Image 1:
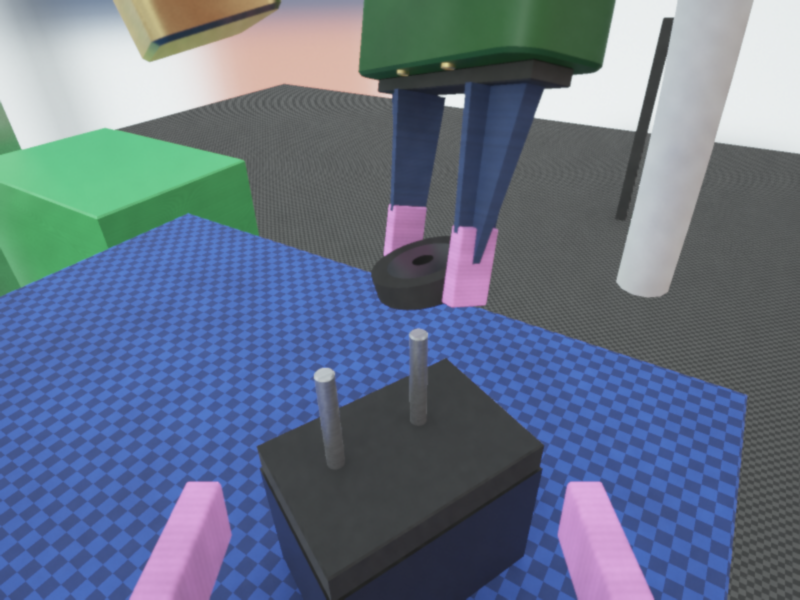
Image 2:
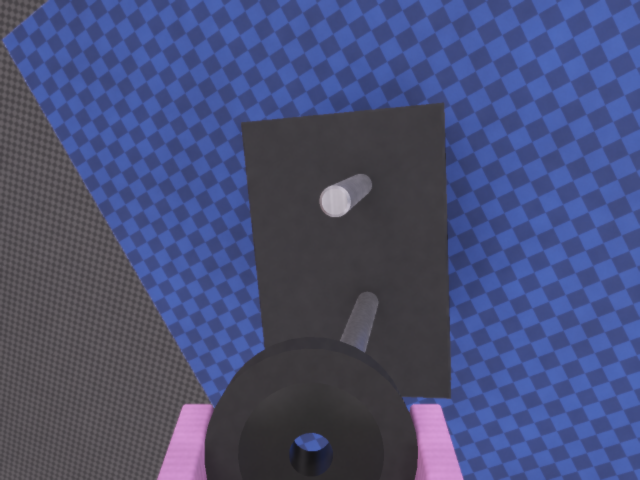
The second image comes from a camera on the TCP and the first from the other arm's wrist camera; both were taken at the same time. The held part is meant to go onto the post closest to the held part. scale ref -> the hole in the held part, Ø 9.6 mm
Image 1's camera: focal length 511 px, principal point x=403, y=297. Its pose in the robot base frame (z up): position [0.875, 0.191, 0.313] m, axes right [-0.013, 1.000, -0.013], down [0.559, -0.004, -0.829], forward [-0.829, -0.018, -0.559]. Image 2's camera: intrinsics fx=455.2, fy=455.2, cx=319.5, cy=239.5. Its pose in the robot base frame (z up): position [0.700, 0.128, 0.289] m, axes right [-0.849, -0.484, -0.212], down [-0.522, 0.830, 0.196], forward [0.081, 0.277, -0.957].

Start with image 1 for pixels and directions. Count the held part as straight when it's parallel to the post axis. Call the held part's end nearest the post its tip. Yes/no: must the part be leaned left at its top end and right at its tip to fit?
no
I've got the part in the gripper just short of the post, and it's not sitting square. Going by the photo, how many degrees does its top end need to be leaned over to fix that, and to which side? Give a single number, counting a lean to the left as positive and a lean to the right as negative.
-14.8°
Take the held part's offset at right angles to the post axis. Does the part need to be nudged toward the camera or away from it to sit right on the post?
Away from it
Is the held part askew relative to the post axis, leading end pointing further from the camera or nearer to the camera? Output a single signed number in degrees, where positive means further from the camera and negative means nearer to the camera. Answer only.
-5.3
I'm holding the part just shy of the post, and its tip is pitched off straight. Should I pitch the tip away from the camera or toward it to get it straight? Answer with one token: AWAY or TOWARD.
AWAY
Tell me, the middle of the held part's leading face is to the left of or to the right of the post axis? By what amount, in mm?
right, 4.5 mm
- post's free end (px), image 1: x=418, y=333
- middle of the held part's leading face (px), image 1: x=429, y=282
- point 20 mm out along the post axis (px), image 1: x=418, y=298
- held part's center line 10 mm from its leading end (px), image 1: x=423, y=262
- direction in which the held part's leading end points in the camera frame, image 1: [0.27, 0.85, 0.45]
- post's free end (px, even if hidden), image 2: x=345, y=365
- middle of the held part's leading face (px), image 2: x=311, y=431
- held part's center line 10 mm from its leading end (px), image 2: x=311, y=452
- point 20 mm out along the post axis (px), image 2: x=333, y=400
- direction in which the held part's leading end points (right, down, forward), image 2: [0.00, -0.03, 1.00]
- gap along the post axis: 29.4 mm
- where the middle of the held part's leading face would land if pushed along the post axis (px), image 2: x=334, y=373
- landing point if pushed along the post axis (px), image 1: x=428, y=335
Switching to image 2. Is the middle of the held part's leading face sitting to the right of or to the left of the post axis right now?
left
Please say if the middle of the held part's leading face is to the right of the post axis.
no
